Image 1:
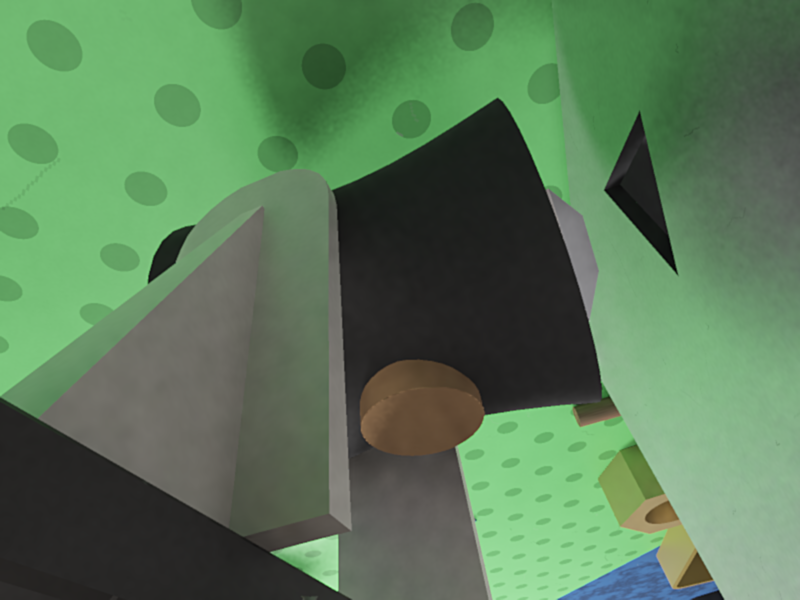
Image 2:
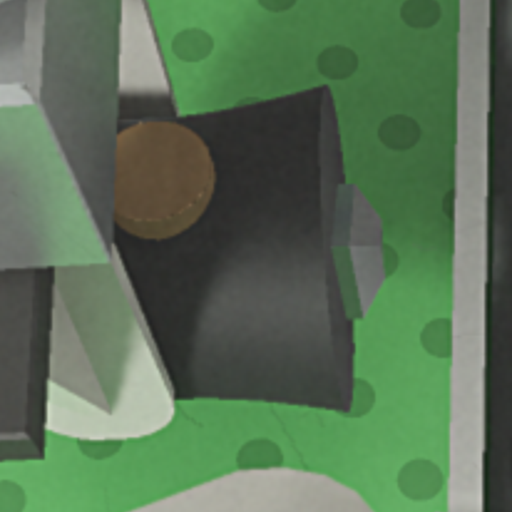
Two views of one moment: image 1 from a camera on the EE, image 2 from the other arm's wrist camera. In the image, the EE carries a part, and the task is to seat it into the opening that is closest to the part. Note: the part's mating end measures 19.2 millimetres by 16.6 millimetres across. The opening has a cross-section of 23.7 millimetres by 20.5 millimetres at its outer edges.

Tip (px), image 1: [586, 240]
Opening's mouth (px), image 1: [637, 194]
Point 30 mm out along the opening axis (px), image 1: [446, 260]
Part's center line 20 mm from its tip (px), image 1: [453, 286]
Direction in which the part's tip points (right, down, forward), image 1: [0.93, -0.32, -0.18]
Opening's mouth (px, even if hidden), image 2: [455, 272]
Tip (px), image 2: [382, 248]
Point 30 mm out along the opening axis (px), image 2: [248, 267]
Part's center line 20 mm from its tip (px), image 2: [241, 256]
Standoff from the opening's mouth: 10 mm
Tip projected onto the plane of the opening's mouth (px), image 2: [455, 249]
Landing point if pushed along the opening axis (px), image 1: [658, 215]
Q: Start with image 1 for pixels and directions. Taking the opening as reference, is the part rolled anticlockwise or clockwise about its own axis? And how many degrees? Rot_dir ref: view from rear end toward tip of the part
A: 0°
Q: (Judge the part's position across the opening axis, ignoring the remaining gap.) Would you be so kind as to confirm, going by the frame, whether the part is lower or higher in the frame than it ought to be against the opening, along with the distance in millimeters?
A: Lower, 4 mm
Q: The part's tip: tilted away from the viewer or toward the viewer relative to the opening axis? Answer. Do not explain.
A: Toward
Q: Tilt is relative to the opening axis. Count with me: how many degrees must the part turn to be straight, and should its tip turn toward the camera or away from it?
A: 5 degrees, away from the camera.
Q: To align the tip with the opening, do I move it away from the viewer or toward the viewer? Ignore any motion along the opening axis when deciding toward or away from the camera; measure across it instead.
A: Away
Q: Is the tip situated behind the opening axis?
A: No
